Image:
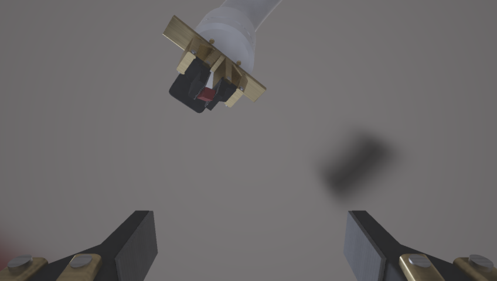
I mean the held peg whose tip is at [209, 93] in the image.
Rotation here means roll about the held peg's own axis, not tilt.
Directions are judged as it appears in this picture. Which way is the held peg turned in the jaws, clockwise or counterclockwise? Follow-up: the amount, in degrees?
counterclockwise, 13.6°
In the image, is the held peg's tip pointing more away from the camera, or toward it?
toward
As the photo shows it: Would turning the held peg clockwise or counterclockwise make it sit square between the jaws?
clockwise
